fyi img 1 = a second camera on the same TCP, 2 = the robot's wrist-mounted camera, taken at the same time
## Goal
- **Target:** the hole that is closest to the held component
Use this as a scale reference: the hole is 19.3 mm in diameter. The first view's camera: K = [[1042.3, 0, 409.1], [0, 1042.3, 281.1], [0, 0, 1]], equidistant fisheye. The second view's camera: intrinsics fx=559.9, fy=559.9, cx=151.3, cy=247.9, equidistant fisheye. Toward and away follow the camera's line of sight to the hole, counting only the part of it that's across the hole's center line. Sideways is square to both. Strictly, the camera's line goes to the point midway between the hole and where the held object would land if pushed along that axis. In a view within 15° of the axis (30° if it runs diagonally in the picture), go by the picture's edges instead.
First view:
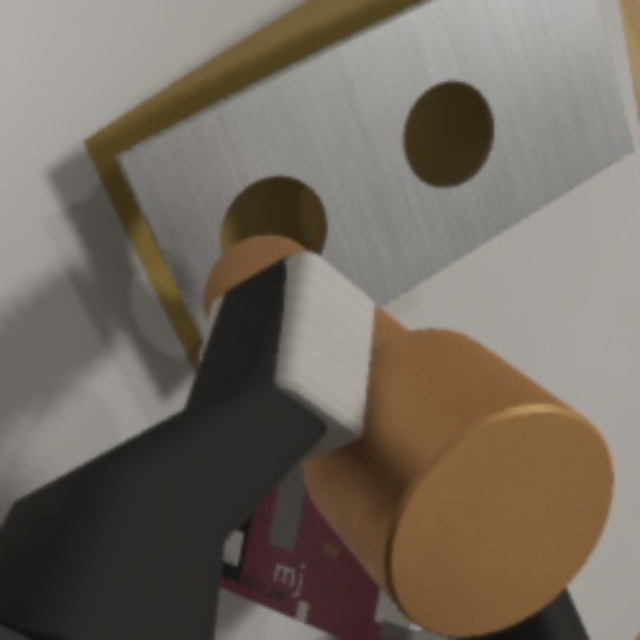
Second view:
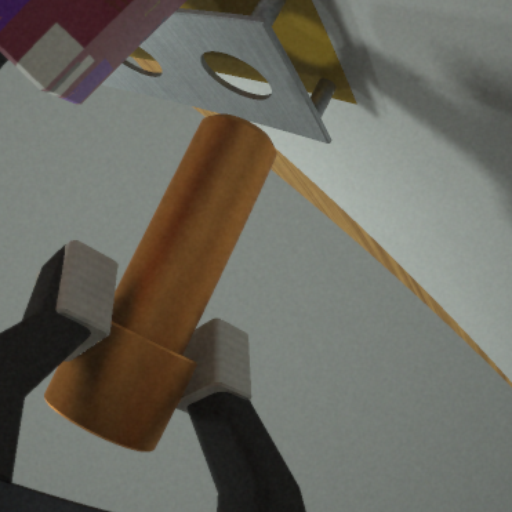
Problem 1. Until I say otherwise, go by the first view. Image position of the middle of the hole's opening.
(274, 233)
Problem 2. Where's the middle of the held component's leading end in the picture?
(258, 290)
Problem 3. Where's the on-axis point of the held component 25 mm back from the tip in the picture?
(322, 353)
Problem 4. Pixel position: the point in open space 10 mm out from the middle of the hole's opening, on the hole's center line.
(301, 248)
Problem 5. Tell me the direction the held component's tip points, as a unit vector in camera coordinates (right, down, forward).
[-0.46, -0.32, 0.83]
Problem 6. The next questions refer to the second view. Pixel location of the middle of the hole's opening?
(235, 76)
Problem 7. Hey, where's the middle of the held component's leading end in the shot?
(241, 132)
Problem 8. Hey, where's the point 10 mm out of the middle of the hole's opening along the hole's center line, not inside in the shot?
(216, 109)
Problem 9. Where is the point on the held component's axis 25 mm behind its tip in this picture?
(193, 231)
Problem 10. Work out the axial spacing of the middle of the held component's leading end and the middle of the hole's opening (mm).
14
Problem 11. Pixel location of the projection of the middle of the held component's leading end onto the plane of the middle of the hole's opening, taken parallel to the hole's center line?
(269, 82)
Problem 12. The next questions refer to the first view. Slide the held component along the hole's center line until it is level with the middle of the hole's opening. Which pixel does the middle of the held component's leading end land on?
(223, 266)
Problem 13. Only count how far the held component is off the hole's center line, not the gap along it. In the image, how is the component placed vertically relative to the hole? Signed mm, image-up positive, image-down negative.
-9 mm
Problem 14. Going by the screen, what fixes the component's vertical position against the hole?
Bring it higher
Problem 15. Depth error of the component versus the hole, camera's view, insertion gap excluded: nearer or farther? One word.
nearer
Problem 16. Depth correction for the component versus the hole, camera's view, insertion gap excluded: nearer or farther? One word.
farther
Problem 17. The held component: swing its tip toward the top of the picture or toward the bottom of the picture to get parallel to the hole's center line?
Down
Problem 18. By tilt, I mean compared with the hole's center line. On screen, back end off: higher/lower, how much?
Lower, 4°
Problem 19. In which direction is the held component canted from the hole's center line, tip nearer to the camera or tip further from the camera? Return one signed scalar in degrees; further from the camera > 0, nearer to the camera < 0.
+2
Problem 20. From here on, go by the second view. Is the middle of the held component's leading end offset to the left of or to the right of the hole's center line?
Right
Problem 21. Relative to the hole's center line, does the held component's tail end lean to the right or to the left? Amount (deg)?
3 deg right
